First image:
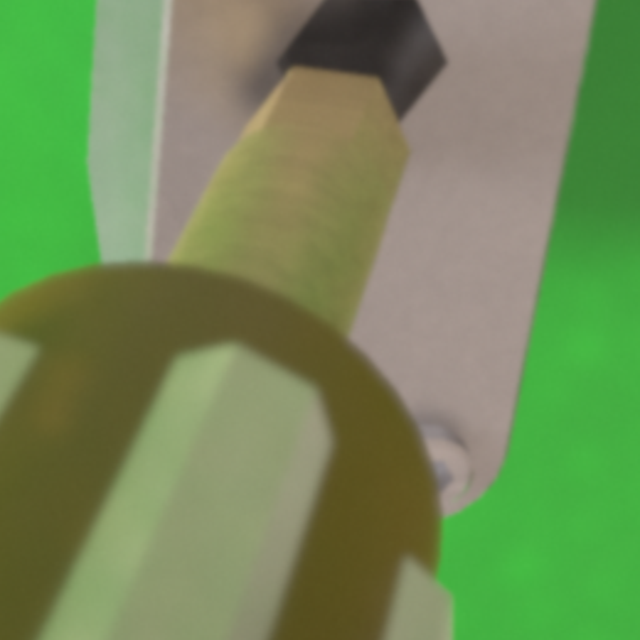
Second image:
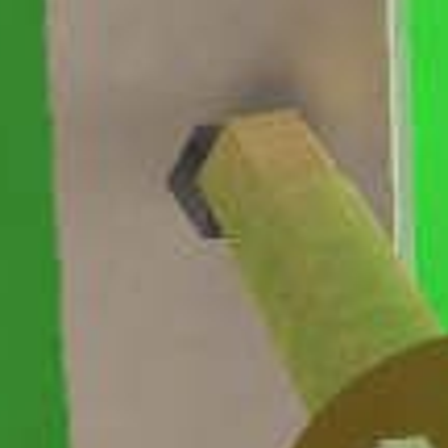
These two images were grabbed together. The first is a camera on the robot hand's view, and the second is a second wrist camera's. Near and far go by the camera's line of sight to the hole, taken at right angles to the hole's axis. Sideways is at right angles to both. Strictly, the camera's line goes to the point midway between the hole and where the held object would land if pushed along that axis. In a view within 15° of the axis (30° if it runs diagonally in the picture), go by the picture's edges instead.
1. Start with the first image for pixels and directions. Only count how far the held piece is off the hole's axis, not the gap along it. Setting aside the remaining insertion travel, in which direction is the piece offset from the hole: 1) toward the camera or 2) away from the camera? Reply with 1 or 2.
2
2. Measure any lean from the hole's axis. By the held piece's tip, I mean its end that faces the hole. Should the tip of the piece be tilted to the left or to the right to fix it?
The tip should be tilted to the left.
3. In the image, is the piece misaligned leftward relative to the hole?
Yes
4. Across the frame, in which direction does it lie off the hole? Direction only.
left
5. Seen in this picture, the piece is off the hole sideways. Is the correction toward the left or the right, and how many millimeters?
Toward the right, 3.1 mm
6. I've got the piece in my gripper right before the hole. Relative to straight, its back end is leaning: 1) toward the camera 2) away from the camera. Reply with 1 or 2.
1
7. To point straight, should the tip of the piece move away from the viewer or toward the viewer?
toward
